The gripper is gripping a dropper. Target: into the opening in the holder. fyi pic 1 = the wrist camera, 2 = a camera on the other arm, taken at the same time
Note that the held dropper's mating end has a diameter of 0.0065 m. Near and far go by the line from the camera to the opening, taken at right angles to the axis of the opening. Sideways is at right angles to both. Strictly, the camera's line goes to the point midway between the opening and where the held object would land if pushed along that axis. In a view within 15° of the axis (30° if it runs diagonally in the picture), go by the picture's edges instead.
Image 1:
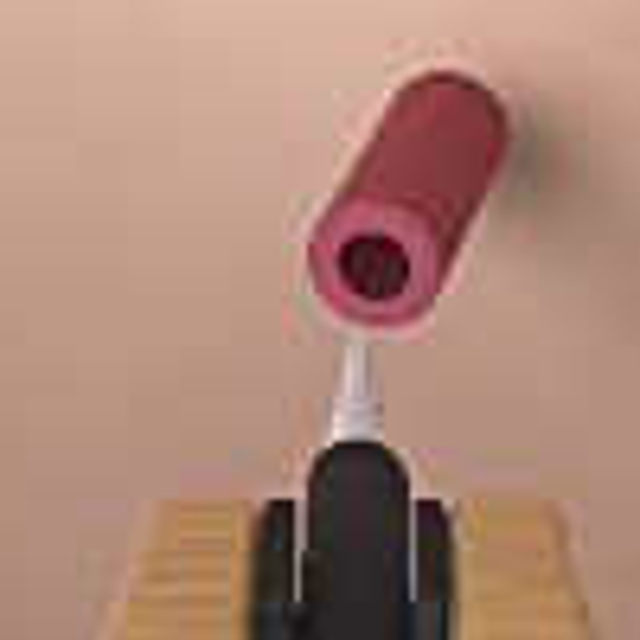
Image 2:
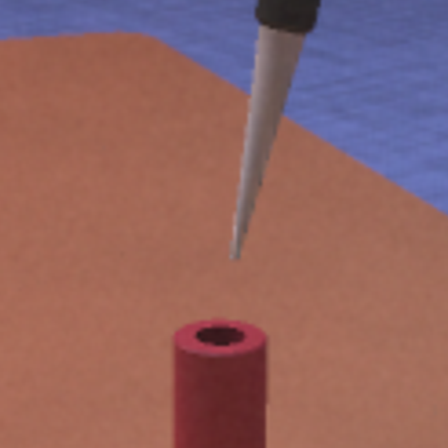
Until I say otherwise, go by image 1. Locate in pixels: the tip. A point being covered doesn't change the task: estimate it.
(361, 334)

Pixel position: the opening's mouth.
(373, 266)

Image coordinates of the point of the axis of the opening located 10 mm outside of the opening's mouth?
(350, 311)

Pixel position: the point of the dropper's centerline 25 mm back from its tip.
(358, 442)

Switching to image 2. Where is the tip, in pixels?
(234, 259)

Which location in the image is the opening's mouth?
(220, 335)

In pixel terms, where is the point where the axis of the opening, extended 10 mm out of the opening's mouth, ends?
(221, 271)

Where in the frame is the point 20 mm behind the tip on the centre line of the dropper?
(263, 120)

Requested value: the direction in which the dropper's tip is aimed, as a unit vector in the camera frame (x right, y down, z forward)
[-0.22, 0.92, 0.32]

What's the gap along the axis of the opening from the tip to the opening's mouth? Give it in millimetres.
12.1 mm

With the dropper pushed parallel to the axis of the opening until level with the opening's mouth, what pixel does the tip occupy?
(233, 338)

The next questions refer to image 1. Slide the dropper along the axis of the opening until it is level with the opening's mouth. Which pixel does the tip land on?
(389, 280)

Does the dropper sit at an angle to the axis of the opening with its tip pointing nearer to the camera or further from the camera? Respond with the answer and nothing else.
further

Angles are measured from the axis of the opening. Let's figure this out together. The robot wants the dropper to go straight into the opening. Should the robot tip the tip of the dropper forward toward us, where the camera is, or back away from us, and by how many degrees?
Forward toward us, 10 degrees.

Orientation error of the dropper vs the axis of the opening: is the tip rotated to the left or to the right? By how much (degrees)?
9 deg left
